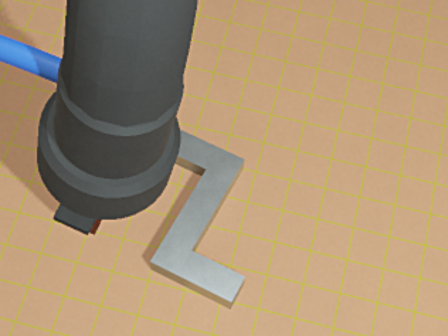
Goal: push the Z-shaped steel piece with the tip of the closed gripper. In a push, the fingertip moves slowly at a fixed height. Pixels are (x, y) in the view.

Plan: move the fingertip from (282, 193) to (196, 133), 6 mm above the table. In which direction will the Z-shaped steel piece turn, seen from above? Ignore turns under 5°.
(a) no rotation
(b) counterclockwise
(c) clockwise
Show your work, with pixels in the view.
In the view, it goes mostly left.
The center of mass is at (198, 213).
The push's line passes above the center of mass.
Pushing left, above the center of mass, turns it counterclockwise.
Answer: b
